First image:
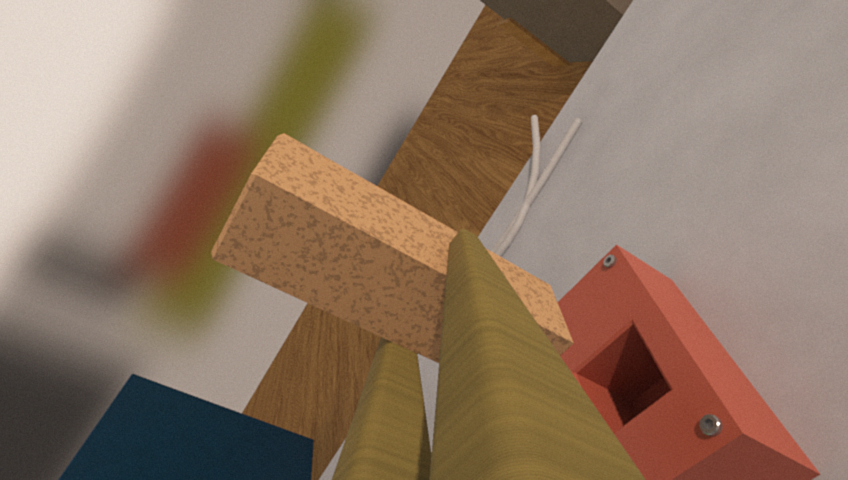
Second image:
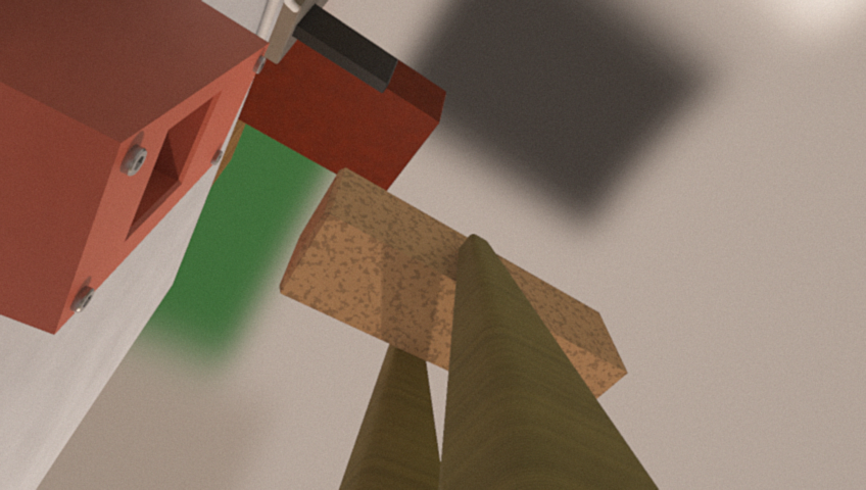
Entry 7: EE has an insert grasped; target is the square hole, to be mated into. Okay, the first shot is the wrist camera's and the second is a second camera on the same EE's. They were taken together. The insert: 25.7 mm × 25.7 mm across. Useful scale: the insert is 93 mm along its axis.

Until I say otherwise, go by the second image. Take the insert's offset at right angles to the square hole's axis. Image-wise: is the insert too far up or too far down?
Too far up

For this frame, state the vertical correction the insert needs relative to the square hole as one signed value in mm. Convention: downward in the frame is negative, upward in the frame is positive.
-1.1 mm

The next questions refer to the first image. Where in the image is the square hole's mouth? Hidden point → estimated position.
(616, 379)

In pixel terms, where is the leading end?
(535, 340)

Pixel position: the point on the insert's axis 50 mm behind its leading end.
(395, 268)

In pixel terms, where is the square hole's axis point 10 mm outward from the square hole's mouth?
(593, 368)

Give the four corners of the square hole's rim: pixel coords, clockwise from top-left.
(574, 372), (631, 322), (668, 388), (599, 440)

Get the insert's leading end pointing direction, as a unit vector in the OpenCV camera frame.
[0.83, 0.46, 0.31]

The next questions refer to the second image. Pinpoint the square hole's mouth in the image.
(176, 161)

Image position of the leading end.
(310, 225)

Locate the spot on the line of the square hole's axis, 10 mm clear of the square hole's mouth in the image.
(218, 183)

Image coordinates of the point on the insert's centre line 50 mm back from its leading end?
(472, 309)

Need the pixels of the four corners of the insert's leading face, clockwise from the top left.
(339, 170), (323, 213), (279, 285), (299, 235)

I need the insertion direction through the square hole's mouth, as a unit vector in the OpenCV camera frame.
[-0.83, -0.46, -0.31]

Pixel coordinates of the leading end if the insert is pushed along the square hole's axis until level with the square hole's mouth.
(178, 157)

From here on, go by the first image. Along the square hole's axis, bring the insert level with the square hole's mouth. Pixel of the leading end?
(613, 380)
